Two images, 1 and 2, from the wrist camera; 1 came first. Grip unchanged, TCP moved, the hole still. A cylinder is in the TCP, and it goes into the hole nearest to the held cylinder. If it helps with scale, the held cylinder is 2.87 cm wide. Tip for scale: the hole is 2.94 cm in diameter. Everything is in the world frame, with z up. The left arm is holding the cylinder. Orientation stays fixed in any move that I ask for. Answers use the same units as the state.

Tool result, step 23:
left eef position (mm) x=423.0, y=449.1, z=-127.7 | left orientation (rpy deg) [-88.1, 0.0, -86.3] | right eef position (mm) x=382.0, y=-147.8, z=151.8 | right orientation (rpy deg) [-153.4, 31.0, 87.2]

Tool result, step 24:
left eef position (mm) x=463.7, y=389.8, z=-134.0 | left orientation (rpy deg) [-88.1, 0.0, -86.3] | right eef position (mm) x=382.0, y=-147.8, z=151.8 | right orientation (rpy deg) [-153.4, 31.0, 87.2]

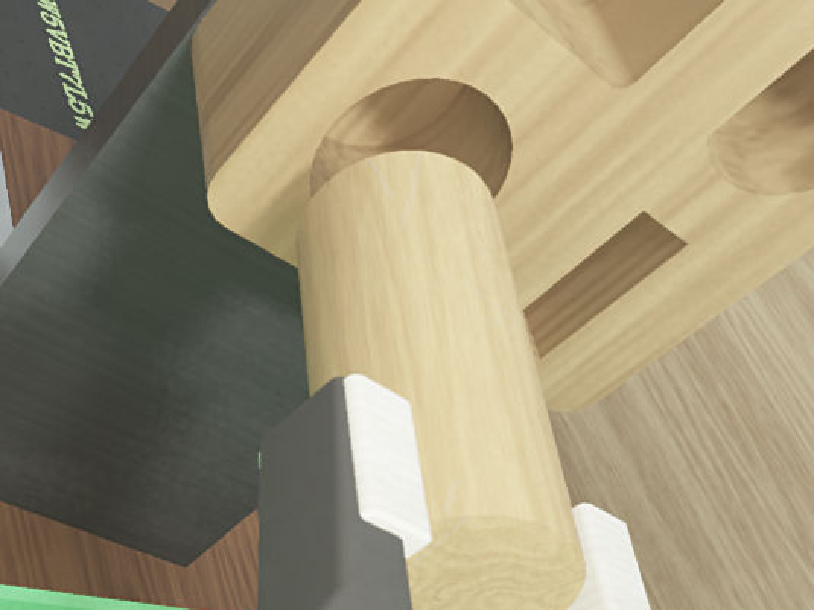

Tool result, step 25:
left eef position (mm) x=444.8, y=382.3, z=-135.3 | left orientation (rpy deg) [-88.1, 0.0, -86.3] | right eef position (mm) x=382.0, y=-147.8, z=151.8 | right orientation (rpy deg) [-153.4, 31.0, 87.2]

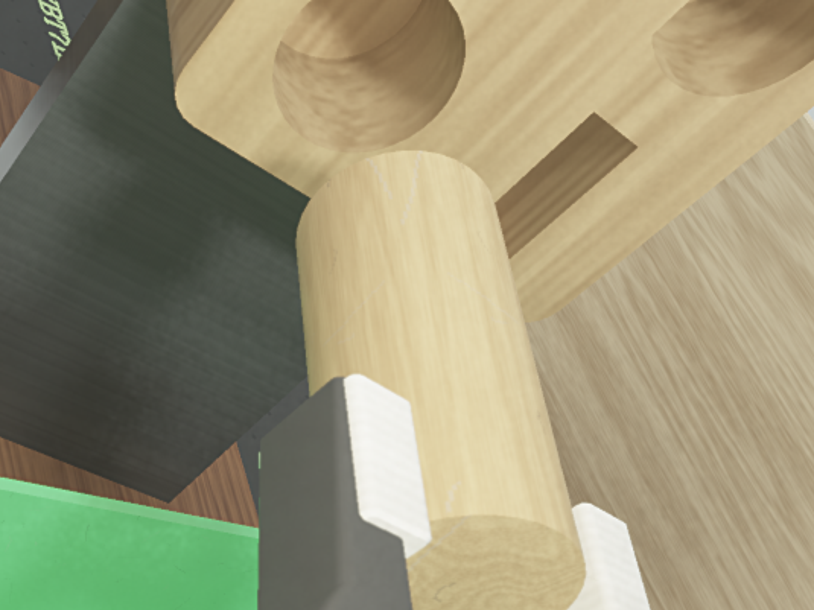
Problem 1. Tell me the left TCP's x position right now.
444.8 mm

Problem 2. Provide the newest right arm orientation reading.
[-153.4, 31.0, 87.2]
